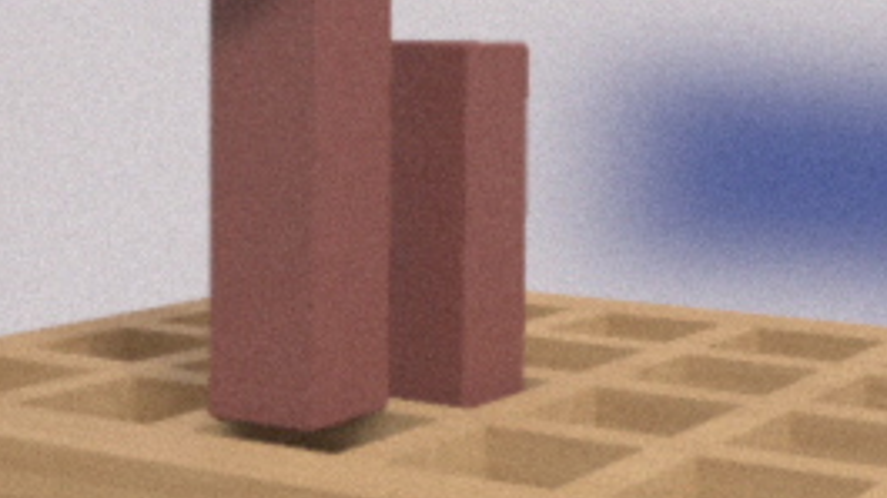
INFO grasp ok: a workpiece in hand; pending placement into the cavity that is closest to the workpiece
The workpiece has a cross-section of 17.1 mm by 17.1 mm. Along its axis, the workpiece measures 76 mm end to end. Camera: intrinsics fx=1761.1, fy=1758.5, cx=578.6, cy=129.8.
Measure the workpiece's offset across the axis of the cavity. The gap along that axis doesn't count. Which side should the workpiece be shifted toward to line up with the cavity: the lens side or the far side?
the lens side

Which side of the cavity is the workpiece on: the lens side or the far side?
the far side

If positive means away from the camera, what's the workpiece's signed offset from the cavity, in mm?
+5.1 mm

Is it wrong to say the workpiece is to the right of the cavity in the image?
Yes
